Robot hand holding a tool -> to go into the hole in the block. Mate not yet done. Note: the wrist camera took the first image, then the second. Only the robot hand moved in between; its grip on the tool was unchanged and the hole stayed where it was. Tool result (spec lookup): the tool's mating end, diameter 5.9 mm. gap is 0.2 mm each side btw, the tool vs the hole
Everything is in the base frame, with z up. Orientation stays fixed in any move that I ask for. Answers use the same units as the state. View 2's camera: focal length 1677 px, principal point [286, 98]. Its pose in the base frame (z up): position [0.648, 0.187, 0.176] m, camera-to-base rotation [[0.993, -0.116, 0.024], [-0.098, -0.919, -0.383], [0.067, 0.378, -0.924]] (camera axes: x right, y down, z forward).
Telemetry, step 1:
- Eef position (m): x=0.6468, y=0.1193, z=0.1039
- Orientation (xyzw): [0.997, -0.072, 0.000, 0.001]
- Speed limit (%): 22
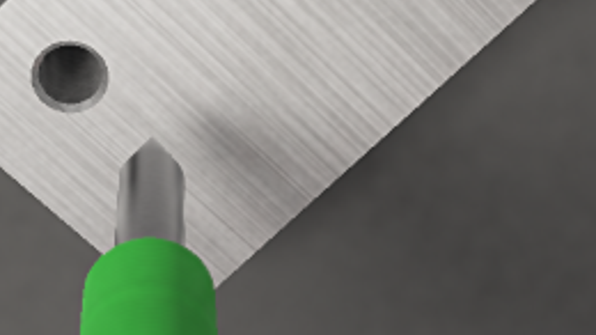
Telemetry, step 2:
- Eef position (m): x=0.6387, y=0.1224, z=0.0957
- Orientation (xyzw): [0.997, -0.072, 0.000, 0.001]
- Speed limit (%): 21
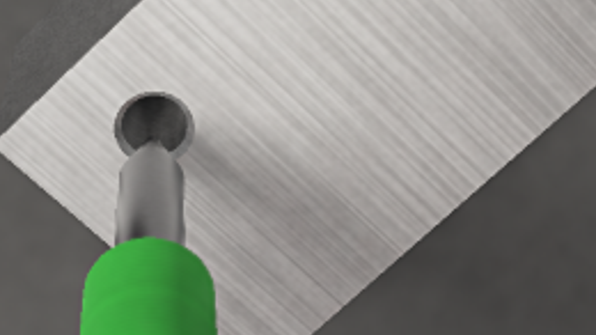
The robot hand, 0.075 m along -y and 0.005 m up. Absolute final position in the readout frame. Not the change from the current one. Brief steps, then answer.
Now at x=0.6387, y=0.1224, z=0.0957
Move by x=0.0000, y=-0.0750, z=0.0050
x: 0.6387 + 0.0000 = 0.6387
y: 0.1224 - 0.0750 = 0.0474
z: 0.0957 + 0.0050 = 0.1007
=> x=0.6387, y=0.0474, z=0.1007
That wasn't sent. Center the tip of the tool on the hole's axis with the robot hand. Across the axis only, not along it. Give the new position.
x=0.6389, y=0.1223, z=0.0957
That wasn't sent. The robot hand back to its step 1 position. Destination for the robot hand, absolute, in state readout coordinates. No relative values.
x=0.6468, y=0.1193, z=0.1039
